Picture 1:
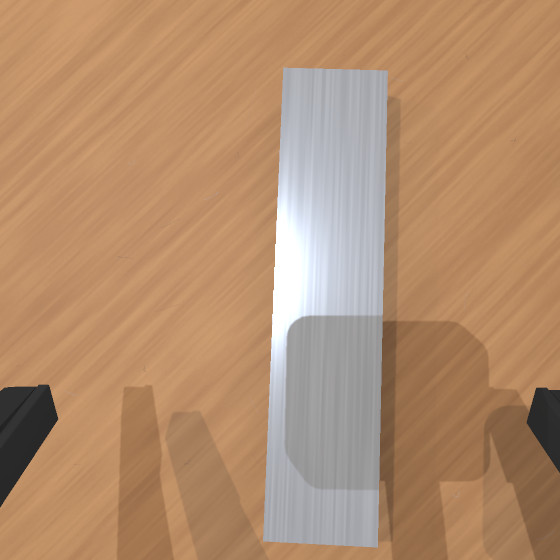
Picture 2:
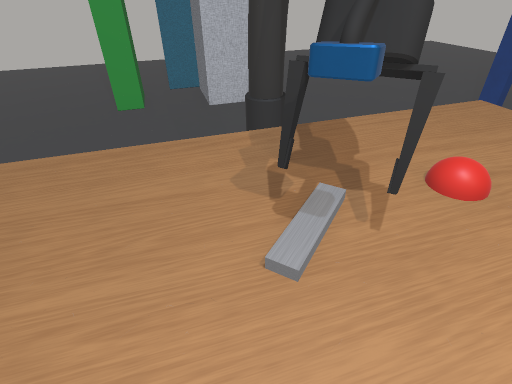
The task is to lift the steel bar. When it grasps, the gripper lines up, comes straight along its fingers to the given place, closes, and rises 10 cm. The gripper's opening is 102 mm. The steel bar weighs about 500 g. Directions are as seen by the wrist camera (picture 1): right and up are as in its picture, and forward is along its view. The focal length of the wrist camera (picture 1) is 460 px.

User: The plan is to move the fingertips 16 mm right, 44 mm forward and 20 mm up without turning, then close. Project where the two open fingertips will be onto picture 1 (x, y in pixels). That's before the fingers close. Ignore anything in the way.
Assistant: (174, 300) and (504, 301)

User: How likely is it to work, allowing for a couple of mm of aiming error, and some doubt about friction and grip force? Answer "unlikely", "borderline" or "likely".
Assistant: likely
